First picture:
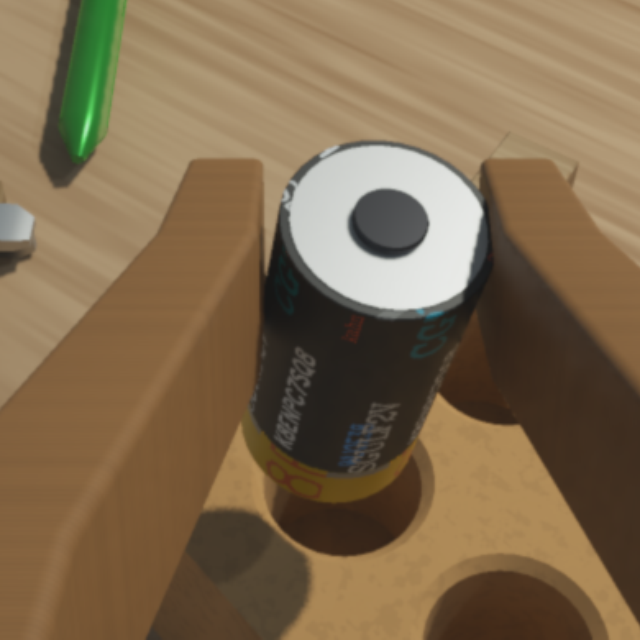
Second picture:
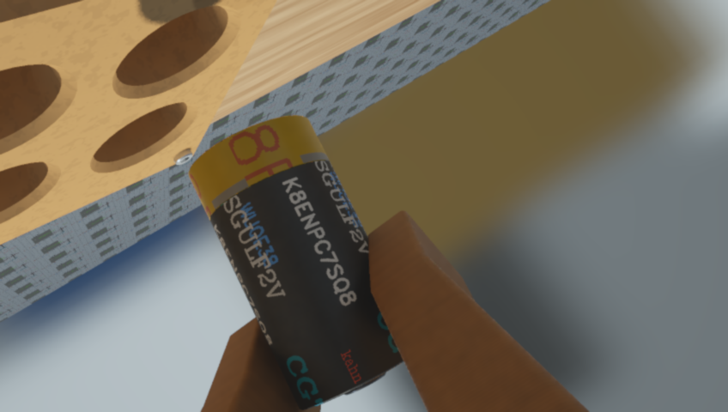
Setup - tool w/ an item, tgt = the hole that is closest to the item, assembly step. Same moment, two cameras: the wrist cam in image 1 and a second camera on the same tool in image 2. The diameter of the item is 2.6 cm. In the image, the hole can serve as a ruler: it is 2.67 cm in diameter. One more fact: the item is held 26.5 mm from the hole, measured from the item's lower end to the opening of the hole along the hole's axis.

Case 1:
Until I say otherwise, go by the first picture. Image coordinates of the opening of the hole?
(342, 477)
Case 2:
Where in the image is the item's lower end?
(328, 421)
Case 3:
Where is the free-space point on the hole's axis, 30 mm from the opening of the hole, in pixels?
(349, 374)
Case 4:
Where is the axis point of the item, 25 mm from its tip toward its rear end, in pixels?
(355, 334)
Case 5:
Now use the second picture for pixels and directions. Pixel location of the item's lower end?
(249, 147)
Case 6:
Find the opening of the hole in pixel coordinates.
(179, 54)
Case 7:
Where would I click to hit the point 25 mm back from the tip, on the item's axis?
(304, 260)
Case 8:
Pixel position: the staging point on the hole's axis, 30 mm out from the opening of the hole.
(258, 170)
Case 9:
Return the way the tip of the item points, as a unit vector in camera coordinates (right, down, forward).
[-0.45, -0.88, 0.13]
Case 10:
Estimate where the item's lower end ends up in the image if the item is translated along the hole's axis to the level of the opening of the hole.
(175, 40)
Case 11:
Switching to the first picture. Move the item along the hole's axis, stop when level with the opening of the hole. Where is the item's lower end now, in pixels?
(324, 510)
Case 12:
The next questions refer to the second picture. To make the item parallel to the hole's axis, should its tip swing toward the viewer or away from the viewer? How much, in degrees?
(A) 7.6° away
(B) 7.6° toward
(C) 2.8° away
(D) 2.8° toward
D
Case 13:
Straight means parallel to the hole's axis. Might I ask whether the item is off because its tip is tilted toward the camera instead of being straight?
No
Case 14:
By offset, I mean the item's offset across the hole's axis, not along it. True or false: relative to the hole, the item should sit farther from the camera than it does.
True
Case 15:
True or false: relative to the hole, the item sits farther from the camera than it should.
False
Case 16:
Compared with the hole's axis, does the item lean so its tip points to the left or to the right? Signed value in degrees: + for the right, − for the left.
8.1
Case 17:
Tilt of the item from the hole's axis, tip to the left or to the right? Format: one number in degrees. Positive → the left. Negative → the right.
-8.1
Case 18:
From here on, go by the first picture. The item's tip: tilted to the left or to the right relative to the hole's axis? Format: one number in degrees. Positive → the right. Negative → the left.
-7.1
